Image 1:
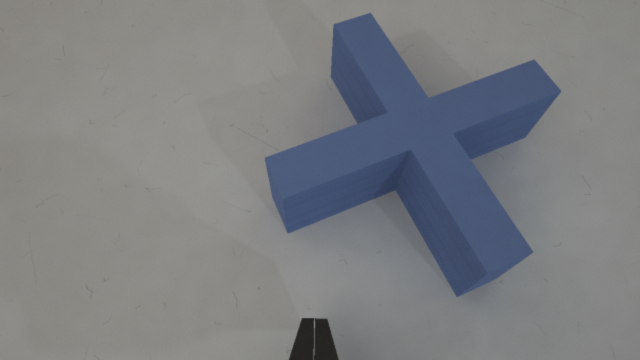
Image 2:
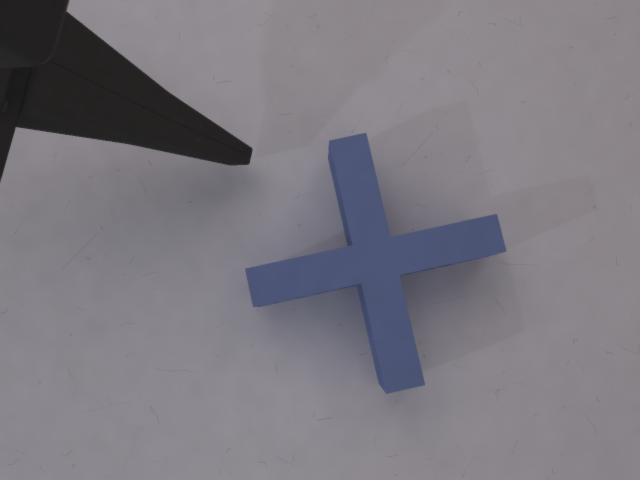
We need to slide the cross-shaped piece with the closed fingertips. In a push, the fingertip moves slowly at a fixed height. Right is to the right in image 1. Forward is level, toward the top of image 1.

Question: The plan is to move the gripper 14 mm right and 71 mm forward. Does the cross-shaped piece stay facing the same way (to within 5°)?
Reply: No

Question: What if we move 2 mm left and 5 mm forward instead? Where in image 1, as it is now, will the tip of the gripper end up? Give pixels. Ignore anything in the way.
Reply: (306, 317)
